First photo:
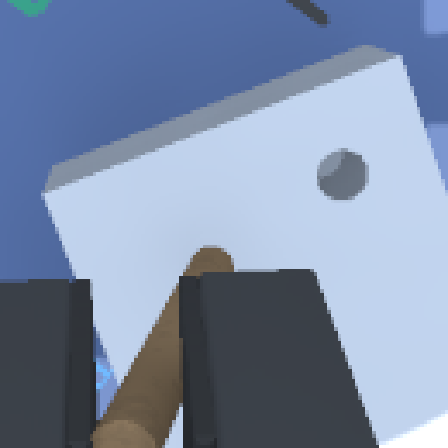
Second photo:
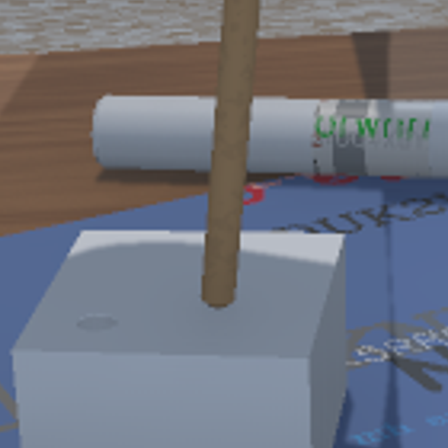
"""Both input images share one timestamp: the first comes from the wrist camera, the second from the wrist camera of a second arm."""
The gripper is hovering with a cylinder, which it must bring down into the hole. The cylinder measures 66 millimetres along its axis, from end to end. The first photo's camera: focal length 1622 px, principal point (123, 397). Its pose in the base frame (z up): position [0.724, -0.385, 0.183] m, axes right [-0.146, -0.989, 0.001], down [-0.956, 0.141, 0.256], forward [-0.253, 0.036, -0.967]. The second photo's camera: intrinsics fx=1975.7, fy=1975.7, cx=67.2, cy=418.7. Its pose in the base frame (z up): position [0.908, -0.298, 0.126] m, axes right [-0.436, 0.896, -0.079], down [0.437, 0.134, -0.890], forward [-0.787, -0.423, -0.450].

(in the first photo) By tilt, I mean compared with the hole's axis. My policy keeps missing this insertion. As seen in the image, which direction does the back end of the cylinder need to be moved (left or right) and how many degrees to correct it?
Right, 8 degrees
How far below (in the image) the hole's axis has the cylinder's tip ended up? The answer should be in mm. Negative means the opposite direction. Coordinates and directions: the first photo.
8.8
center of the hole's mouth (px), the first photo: (342, 175)
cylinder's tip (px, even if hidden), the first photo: (212, 266)
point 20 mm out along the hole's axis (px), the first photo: (373, 204)
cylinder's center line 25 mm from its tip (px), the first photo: (187, 318)
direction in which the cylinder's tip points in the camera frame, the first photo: [0.14, -0.25, 0.96]
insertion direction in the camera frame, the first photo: [0.00, -0.26, 0.97]
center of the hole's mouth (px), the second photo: (96, 322)
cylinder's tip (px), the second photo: (217, 303)
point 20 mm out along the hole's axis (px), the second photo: (85, 174)
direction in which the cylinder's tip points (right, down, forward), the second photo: [-0.03, 0.85, 0.52]
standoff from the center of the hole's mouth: 1.5 mm
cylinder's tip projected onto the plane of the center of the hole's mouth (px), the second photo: (218, 313)
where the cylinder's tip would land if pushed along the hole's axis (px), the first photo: (211, 263)
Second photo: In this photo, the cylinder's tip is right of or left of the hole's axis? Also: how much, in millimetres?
15.5 mm right
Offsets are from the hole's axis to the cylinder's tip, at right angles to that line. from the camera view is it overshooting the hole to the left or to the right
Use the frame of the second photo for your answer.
to the right
